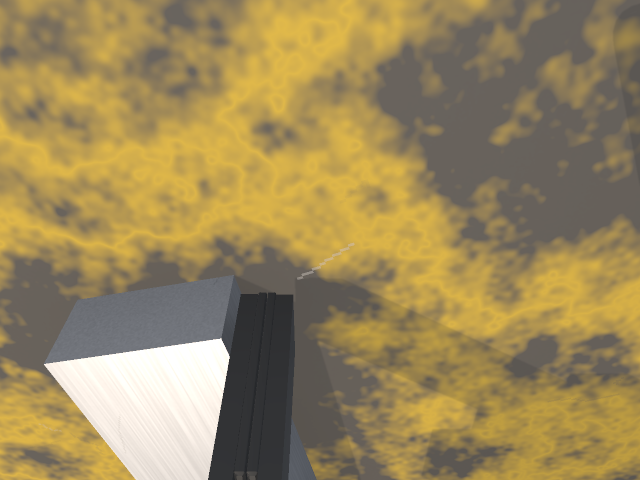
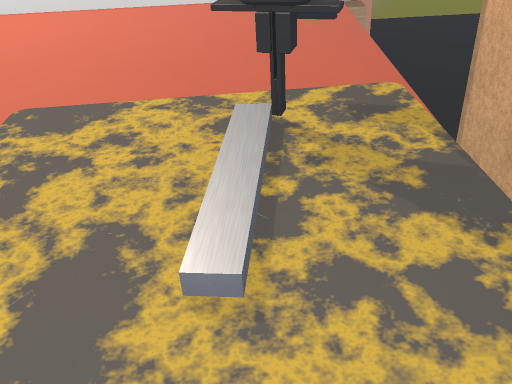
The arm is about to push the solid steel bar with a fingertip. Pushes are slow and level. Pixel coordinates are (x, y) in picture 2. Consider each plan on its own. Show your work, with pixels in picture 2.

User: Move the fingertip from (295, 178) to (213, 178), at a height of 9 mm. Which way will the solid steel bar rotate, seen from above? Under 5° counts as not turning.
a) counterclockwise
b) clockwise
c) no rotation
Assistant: Center of mass: (238, 175)
Looking along the push, its line passes 5 mm left of the center of mass.
Pushing on the left turns it clockwise.
Answer: b

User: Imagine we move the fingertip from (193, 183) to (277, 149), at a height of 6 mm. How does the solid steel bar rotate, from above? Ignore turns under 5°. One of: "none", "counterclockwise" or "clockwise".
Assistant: Center of mass: (238, 175)
Looking along the push, its line passes 18 mm left of the center of mass.
Pushing on the left turns it clockwise.
Answer: clockwise

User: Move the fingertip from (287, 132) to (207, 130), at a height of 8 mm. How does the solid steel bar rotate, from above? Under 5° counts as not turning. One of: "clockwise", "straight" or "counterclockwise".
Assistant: Center of mass: (238, 175)
Looking along the push, its line passes 84 mm right of the center of mass.
Pushing on the right turns it counterclockwise.
Answer: counterclockwise
